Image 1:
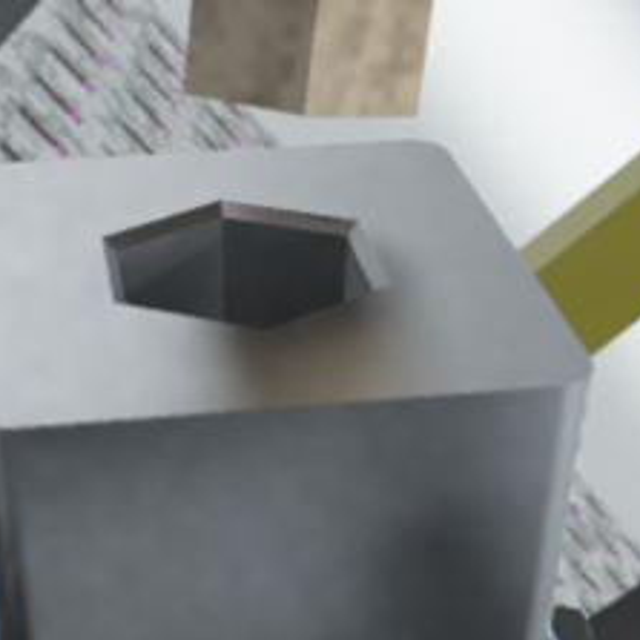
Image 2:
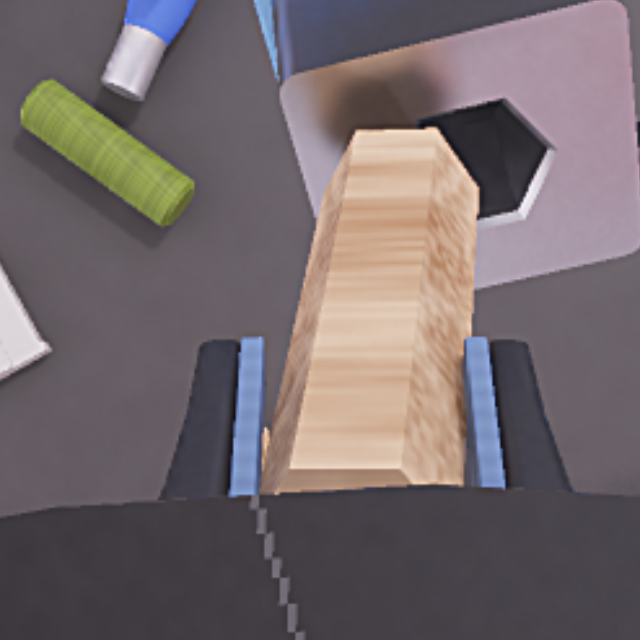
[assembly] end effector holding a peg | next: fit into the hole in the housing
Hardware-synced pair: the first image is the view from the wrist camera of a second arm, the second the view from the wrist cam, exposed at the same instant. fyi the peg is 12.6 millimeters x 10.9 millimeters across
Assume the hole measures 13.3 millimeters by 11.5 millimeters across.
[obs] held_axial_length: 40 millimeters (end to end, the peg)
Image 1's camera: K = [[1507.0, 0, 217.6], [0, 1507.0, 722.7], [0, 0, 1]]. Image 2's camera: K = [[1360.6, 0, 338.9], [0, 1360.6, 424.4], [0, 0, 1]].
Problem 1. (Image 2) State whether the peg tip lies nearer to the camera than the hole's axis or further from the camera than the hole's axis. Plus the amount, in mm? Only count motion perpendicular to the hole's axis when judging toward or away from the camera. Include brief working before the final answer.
Image 2: tip at (400, 190), hole at (472, 170)
Image 1: tip at (296, 95), hole at (242, 259)
Let g be the gap along the axis, d the offset away from image 2's camera, and s the offset to the right in image 2
s ≈ -6.2 mm
In image 2 it looks 0.0 mm out along the axis: 0.59 g + 0.81 d + 0.04 s = 0.0
In image 1 it looks 7.5 mm out along the axis: 0.91 g - 0.06 d - 0.4 s = 7.5
Solving: g = 5.3 mm, d = -3.5 mm
Answer: 3.5 mm nearer
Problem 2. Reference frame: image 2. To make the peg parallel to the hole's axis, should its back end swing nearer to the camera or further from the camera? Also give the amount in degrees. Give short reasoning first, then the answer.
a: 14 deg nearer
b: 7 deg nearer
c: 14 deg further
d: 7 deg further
Tip at (400, 190)
30 mm back along its center line: (367, 429)
If it were straight, that would be at (452, 460)
The difference has a component of 41.9 px nearer to the camera
At about 10.63 px/mm, that's 41.9 / 10.63 = 3.9 mm
Its back end leans asin(3.9 / 30) = 7° that way, so its tip points further from the camera
Answer: d
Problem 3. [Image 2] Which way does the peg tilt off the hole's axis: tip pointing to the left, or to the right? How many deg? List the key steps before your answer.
Tip at (400, 190)
30 mm back along its center line: (367, 429)
If it were straight, that would be at (452, 460)
The difference has a component of 73.6 px to the left
At about 15.44 px/mm, that's 73.6 / 15.44 = 4.8 mm
Its back end leans asin(4.8 / 30) = 9° that way, so its tip points to the right
Answer: 9 deg right
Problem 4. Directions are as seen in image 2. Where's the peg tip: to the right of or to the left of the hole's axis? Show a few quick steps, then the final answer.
Tip at (400, 190), hole at (472, 170)
Gap along the axis ≈ 5.3 mm
Pushed straight in, it lands at (393, 153)
Its miss has a component of 73.5 px to the left
Scale that way ≈ 11.94 px/mm
Offset = 73.5 / 11.94 = 6.2 mm
Answer: left
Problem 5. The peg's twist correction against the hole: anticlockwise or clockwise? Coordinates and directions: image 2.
The twist correction is anticlockwise.
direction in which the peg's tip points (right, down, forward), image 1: [-0.10, 0.86, 0.51]
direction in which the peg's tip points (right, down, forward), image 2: [0.10, -0.64, 0.76]
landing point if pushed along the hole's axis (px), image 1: (294, 203)
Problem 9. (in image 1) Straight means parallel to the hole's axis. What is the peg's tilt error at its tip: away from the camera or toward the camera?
The tip is off by 10° toward the camera.
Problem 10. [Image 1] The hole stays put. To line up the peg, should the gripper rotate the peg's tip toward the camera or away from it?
Rotate the tip 10° away from the camera.
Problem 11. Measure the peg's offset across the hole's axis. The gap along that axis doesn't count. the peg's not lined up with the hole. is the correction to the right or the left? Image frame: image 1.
to the left
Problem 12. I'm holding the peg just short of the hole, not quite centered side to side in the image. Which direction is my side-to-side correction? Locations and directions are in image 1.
Leftward.
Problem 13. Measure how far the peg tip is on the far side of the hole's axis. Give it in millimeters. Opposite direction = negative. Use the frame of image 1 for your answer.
6.7
